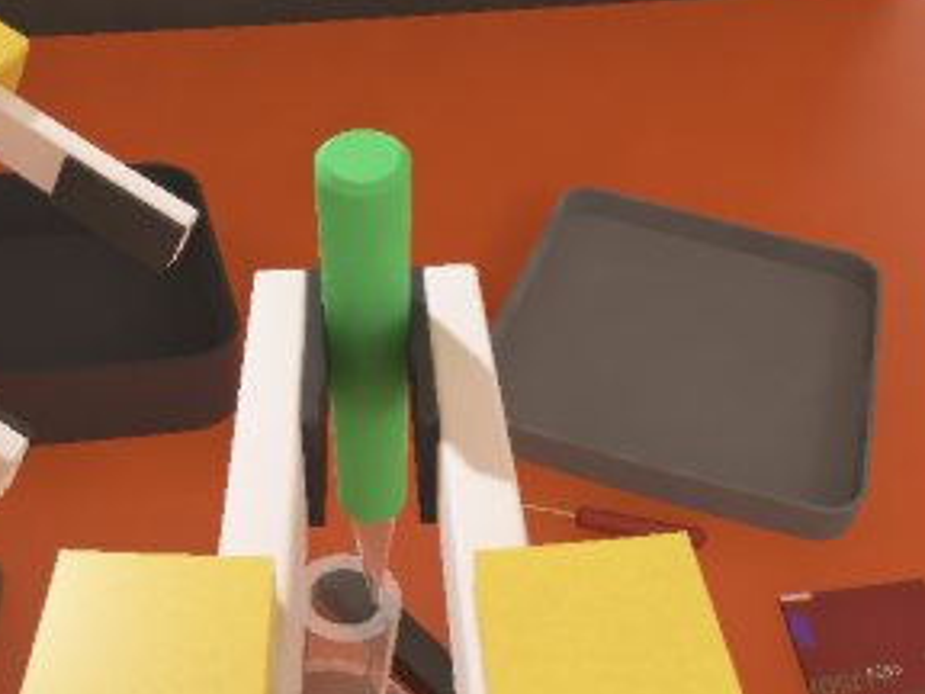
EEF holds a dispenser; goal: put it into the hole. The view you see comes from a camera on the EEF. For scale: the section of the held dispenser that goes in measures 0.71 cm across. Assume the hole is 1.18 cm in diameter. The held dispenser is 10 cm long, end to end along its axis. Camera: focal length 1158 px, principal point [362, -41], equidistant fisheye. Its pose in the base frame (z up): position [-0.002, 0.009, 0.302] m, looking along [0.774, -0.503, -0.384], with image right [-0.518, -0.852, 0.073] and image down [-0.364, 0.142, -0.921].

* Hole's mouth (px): [345, 596]
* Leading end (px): [375, 599]
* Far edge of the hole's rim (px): [349, 569]
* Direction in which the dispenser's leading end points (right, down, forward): [0.02, 0.83, 0.56]
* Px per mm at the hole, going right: 6.2
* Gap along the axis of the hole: 2 mm
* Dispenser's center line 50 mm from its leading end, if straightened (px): [405, 380]
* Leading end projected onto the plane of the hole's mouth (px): [374, 606]
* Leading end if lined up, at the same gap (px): [346, 589]

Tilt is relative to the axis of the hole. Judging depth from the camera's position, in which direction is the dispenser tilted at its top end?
Toward the camera's position

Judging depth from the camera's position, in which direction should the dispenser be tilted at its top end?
Away from the camera's position

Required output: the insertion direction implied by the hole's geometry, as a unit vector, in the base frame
[0.00, 0.00, -1.00]

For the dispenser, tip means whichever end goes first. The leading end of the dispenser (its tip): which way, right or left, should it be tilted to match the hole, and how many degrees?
Left, 4.1°

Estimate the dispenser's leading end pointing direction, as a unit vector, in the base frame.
[0.13, -0.18, -0.97]

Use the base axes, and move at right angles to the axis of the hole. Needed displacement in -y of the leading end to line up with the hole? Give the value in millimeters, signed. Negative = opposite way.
-3

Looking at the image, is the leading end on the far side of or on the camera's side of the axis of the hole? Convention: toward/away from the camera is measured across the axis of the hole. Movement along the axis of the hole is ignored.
Camera's side

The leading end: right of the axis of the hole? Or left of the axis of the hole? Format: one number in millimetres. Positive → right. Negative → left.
+5
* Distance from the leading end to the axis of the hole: 5 mm
